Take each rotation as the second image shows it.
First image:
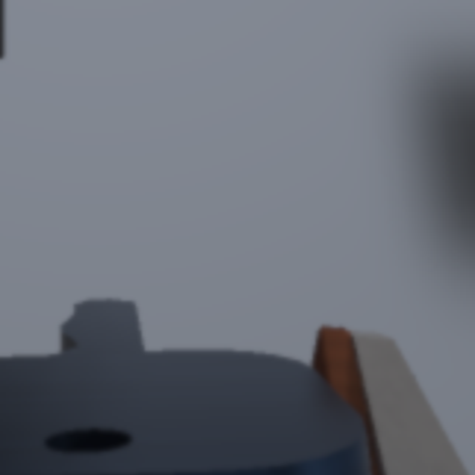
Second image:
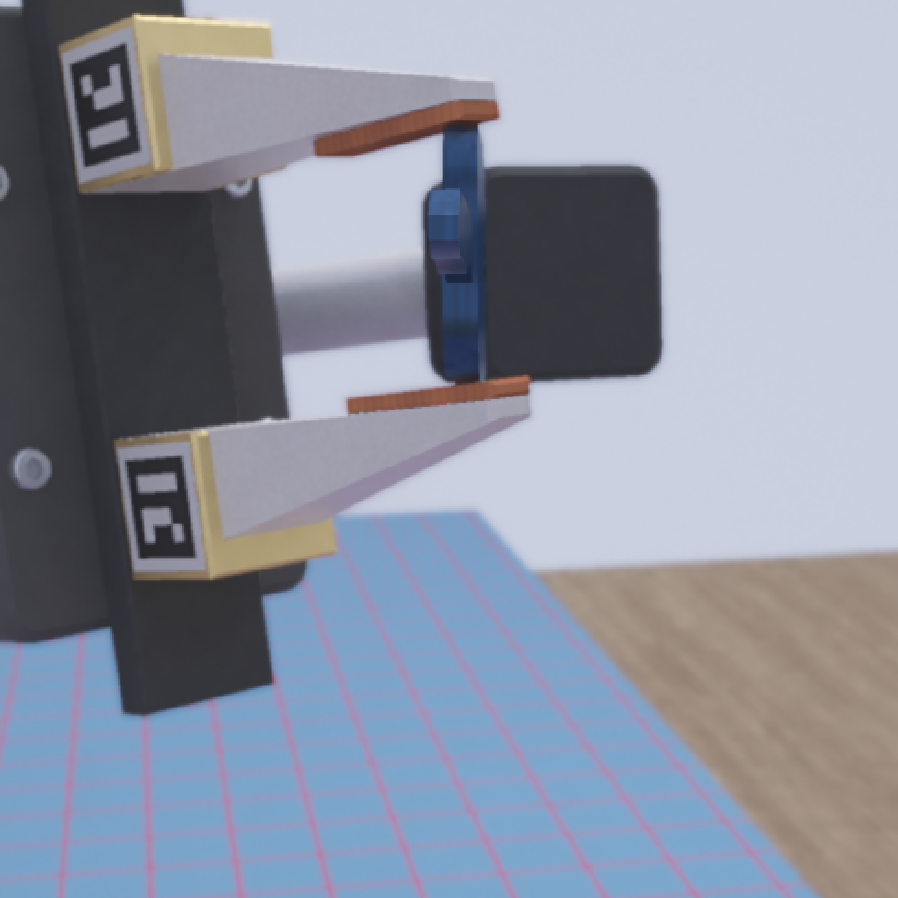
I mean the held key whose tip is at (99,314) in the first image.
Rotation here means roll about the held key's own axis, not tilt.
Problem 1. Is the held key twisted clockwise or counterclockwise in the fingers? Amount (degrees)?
Clockwise, 6°
